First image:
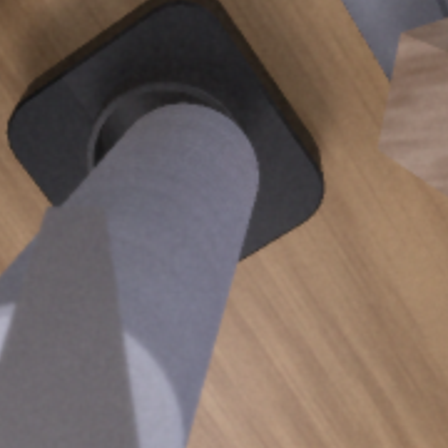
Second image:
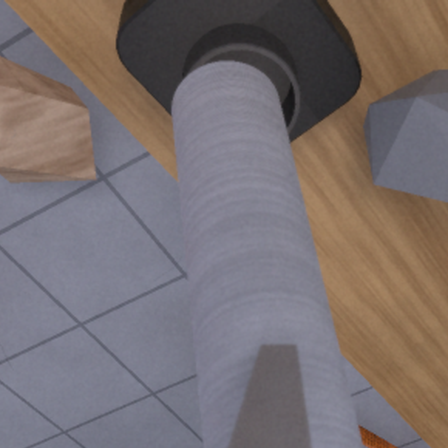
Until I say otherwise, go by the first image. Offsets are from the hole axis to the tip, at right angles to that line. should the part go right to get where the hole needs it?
no
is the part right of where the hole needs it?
yes
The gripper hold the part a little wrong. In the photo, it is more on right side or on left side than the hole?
Right side
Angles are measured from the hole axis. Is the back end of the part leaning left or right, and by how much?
Left, 5.1°
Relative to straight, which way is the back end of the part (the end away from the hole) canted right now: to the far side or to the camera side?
Camera side
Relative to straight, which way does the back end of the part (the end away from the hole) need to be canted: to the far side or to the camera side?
Far side
